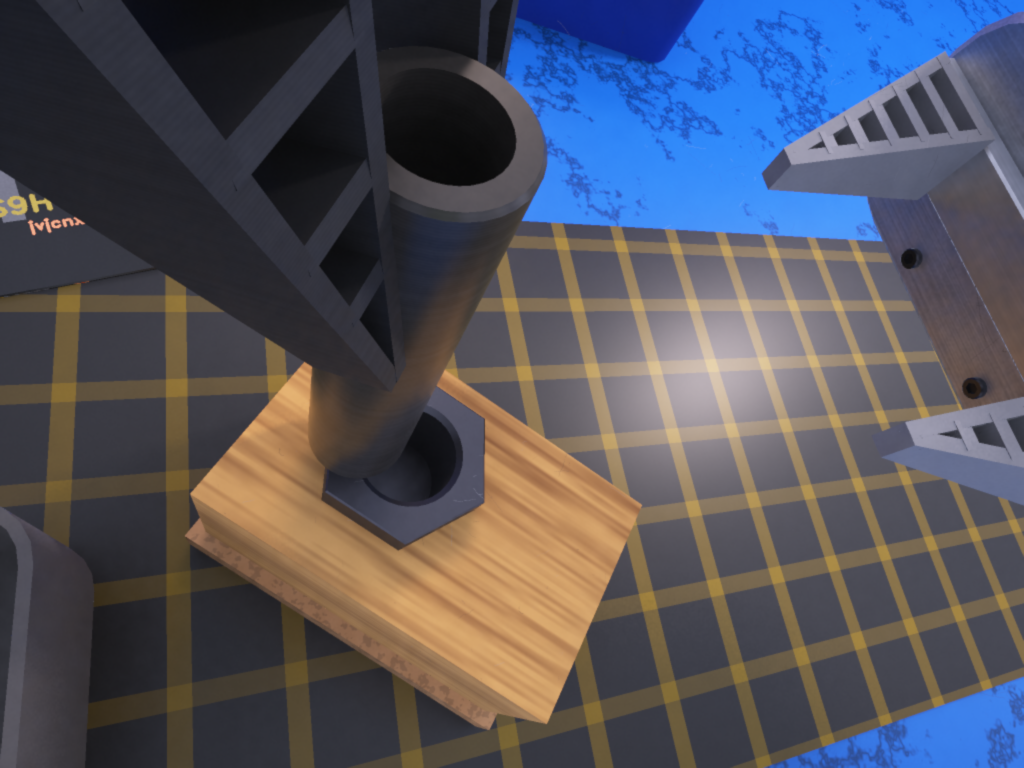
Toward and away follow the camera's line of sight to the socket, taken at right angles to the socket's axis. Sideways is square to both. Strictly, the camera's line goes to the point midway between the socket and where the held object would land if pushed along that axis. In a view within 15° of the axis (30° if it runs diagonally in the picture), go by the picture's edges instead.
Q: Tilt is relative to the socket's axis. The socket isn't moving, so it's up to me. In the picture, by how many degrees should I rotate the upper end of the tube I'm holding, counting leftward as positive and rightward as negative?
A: -2°

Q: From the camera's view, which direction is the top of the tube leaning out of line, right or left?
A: Left

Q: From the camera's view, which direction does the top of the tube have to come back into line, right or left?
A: Right

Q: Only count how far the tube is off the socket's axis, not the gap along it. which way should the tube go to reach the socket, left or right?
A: right
